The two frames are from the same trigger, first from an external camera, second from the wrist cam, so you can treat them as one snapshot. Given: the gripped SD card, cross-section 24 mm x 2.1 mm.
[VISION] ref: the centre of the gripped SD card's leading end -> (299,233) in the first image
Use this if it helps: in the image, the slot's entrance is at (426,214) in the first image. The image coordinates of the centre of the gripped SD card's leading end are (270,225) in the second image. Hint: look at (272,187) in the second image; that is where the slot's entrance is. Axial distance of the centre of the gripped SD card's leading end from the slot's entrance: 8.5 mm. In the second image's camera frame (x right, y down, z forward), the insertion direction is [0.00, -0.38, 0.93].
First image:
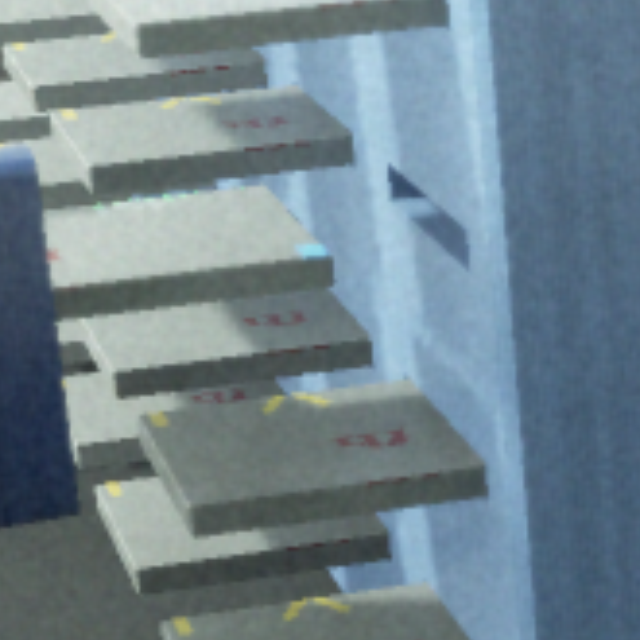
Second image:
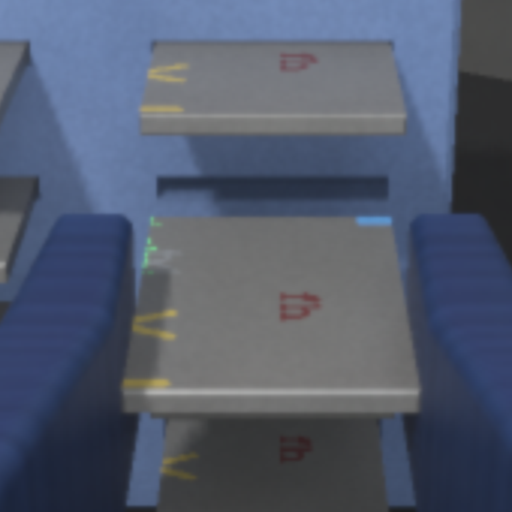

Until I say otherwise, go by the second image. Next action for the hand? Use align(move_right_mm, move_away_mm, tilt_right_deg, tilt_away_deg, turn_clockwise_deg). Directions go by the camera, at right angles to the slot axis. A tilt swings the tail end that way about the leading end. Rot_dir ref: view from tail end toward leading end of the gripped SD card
align(0.2, -0.2, 0, 0, 0)
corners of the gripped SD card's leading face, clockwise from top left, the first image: (266,184), (332,253), (335,286), (269,214)
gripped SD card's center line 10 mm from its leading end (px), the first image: (147,251)
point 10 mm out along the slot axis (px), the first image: (277,232)
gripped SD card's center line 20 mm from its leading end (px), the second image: (271,327)
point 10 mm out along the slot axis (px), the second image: (272,230)
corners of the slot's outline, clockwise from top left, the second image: (156,176), (389,176), (388,199), (156,199)
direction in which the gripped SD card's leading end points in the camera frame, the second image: [0.00, -0.38, 0.93]
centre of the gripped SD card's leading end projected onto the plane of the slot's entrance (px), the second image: (271,190)
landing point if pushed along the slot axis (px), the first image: (426,217)
